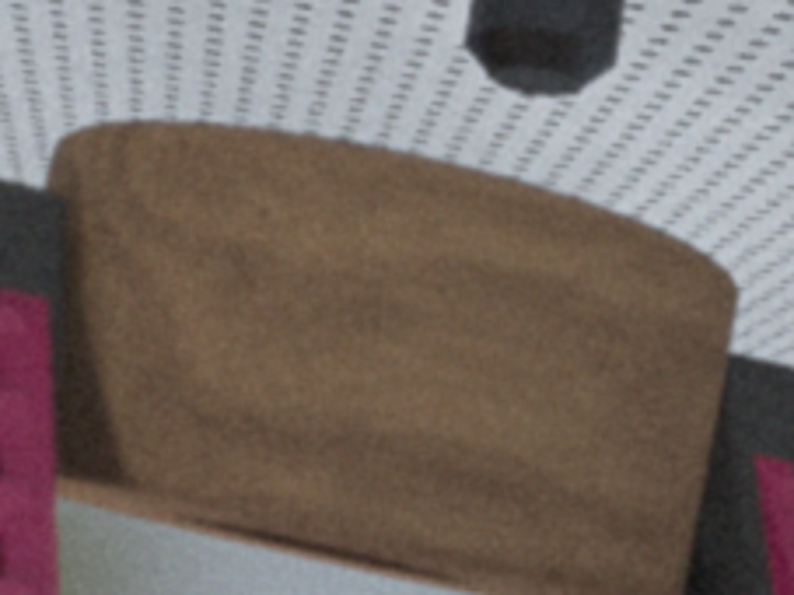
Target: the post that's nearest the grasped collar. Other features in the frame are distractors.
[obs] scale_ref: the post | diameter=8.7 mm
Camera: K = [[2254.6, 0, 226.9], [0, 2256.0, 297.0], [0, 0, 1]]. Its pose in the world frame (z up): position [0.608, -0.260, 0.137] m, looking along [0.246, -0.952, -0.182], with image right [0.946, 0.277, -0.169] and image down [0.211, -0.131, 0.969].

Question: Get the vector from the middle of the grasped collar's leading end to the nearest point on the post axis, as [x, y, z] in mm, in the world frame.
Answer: [5.8, 3.6, 0.0]
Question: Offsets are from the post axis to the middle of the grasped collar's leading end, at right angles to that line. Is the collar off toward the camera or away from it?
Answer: away
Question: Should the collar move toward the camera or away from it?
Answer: toward
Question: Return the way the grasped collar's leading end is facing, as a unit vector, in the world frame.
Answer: [0.04, 0.05, -1.00]
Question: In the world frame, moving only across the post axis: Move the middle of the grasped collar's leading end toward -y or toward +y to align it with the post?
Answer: +y
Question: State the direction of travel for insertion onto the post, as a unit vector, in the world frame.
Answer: [0.00, 0.00, -1.00]
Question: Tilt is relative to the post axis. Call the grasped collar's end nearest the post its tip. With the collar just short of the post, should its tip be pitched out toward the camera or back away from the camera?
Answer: Back away from the camera
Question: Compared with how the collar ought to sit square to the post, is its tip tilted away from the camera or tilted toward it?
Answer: Toward it
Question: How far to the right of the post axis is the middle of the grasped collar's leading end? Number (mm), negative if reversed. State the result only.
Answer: -7
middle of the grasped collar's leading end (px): x=392, y=225
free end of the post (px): x=535, y=82
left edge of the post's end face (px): x=490, y=76
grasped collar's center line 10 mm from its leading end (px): x=354, y=397
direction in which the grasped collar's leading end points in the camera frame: [0.22, -0.97, 0.14]
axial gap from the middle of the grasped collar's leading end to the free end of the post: 9 mm
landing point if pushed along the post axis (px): x=417, y=72
